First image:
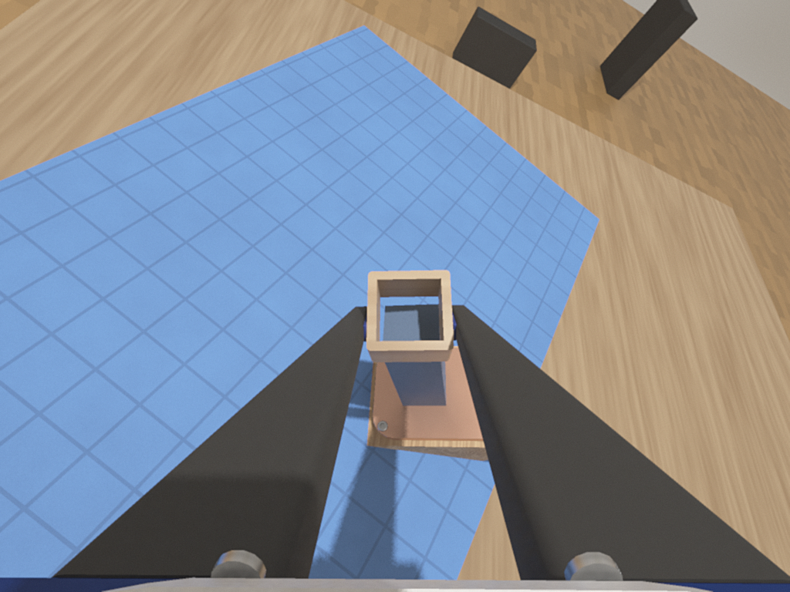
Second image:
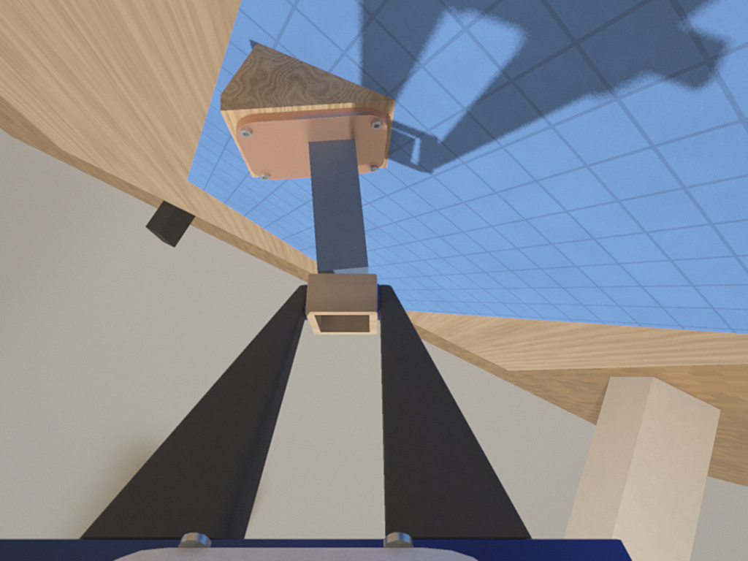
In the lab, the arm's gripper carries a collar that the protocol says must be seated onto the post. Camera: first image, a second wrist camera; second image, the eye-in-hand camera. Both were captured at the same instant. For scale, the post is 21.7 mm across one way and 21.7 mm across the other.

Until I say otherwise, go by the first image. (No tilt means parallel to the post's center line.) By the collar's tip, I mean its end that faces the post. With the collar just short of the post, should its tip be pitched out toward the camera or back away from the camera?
Out toward the camera
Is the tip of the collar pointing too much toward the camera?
No
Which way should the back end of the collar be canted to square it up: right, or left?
It should be canted left.
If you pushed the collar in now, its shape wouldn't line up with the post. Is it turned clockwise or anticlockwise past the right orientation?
It's turned anticlockwise past it.
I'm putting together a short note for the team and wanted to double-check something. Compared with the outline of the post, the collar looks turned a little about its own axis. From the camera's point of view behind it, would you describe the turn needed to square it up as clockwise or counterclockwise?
Clockwise
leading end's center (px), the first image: (409, 324)
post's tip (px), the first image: (411, 329)
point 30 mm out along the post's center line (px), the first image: (401, 287)
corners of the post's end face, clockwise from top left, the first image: (385, 305), (439, 303), (439, 354), (381, 355)
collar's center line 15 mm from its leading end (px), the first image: (409, 311)
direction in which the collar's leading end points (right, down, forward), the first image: [0.04, 0.37, 0.93]
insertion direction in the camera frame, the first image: [0.14, 0.52, 0.84]
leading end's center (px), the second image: (344, 287)
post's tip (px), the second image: (343, 276)
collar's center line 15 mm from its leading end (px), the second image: (343, 319)
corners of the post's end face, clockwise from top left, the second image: (317, 271), (368, 266), (367, 280), (321, 285)
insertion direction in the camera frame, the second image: [-0.10, -0.96, 0.27]
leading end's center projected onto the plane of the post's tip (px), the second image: (343, 276)
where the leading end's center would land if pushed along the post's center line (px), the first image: (411, 331)
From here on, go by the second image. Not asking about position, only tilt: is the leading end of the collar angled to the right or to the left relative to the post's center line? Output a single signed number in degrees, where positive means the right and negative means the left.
+6
